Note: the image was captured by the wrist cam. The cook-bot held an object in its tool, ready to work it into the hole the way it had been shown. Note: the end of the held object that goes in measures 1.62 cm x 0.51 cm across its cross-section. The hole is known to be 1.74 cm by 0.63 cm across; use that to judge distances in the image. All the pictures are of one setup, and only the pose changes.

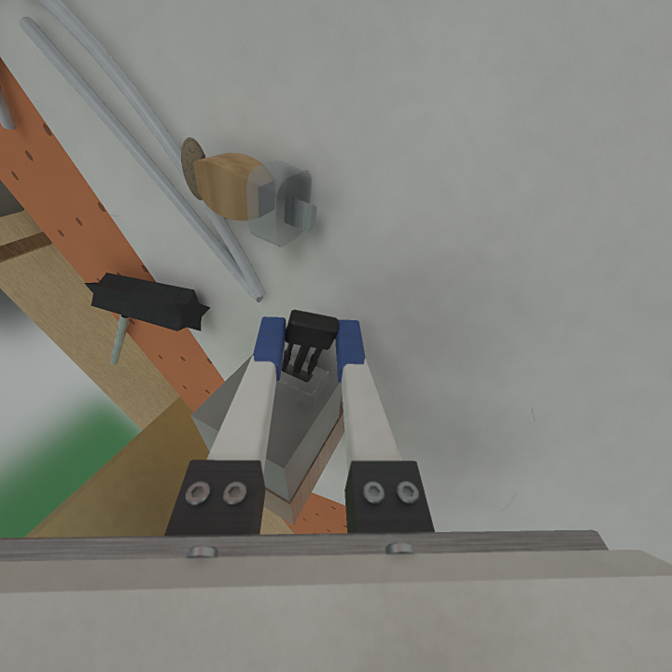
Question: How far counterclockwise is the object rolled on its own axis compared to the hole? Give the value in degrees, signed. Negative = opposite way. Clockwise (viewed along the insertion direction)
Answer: +29.3

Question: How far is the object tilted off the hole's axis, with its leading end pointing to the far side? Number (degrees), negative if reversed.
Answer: +11.0

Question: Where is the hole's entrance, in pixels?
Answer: x=296, y=372

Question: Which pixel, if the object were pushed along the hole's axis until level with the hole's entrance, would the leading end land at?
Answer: x=297, y=379

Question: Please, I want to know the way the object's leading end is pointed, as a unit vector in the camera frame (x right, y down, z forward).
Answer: [-0.29, 0.57, 0.77]

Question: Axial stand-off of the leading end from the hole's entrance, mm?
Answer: 8.3 mm

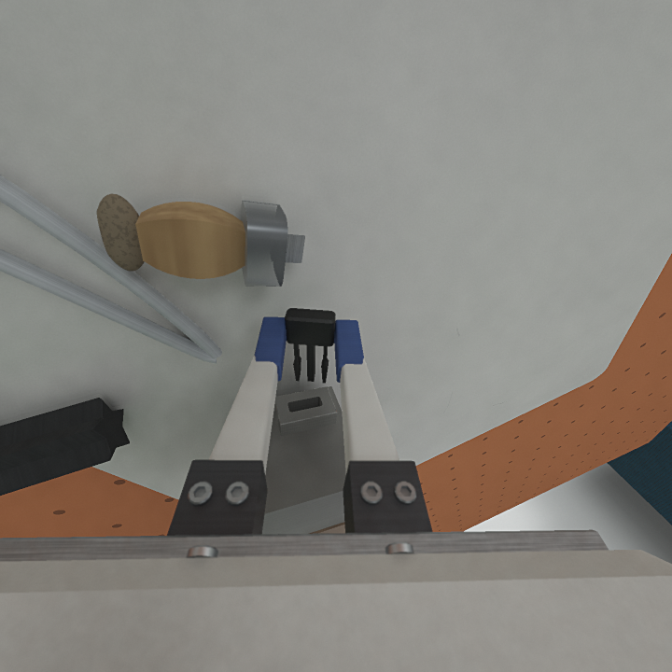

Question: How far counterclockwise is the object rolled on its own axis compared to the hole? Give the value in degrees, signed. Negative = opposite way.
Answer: -21.5

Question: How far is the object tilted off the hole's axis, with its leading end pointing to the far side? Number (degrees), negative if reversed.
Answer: +2.0

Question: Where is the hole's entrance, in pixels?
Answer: x=305, y=404

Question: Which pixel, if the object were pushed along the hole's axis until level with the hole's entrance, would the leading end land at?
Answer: x=310, y=398

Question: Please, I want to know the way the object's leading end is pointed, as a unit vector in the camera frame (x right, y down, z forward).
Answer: [-0.04, 0.74, 0.68]

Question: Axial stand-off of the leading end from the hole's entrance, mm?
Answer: 15.7 mm

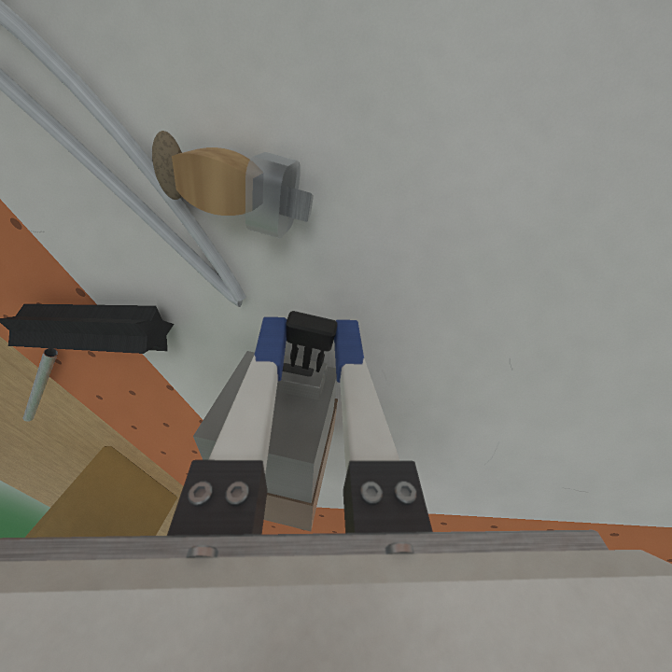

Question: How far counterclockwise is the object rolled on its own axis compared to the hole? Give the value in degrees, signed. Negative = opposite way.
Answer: +3.1

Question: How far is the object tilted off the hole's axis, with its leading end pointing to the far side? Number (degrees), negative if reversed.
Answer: +19.4

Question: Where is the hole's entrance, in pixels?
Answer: x=296, y=369

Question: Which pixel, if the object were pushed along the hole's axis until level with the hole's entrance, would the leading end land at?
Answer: x=306, y=371

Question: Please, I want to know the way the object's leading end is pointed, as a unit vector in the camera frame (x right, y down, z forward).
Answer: [-0.14, 0.50, 0.86]

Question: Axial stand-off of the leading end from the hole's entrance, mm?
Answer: 4.4 mm

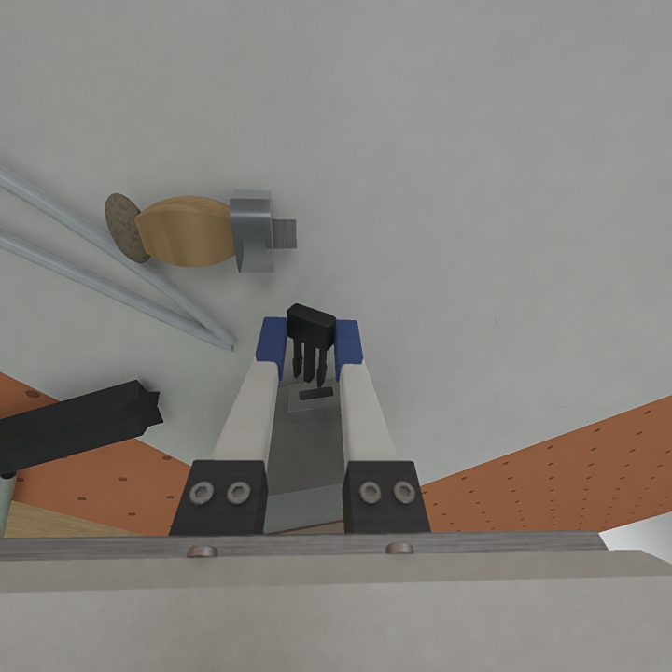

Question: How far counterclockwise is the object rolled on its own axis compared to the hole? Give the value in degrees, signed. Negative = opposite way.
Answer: -34.3

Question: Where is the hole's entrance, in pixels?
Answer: x=316, y=393

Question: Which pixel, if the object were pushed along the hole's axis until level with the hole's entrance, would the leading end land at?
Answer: x=311, y=393

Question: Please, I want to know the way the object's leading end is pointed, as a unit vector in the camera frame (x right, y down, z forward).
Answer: [-0.07, 0.76, 0.65]

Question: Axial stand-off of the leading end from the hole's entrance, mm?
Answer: 10.9 mm
